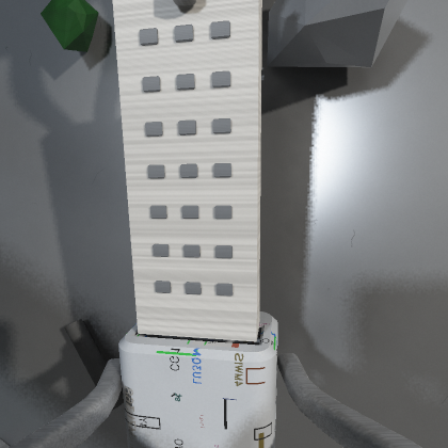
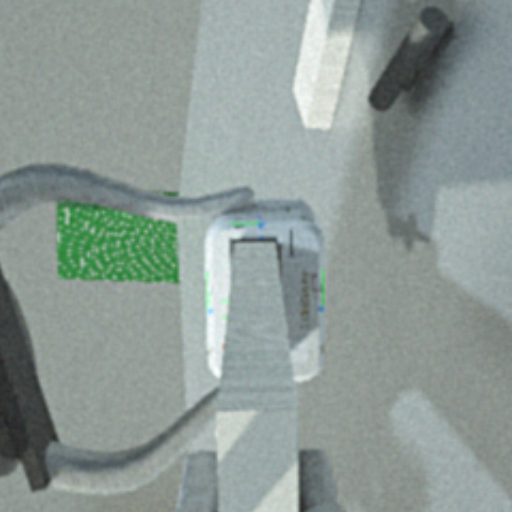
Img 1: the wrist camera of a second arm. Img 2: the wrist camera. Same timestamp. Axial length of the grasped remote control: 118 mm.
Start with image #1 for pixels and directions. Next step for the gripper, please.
It's lined up and straight, so slide it straight in.
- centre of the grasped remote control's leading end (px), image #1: (199, 329)
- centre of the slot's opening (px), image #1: (199, 329)
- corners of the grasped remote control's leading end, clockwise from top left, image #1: (150, 318), (259, 325), (256, 341), (137, 333)
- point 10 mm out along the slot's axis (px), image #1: (198, 302)
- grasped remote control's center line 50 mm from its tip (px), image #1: (194, 180)
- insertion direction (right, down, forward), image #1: [0.03, 0.97, 0.25]
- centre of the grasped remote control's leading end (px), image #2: (255, 305)
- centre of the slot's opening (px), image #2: (255, 304)
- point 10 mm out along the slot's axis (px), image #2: (255, 314)
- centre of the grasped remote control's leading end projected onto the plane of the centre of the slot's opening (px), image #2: (255, 304)
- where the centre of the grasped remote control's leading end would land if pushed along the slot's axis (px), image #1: (199, 329)
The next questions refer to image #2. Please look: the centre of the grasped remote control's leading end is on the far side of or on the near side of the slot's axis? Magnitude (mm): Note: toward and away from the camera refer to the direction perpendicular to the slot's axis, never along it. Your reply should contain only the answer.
0.0 mm
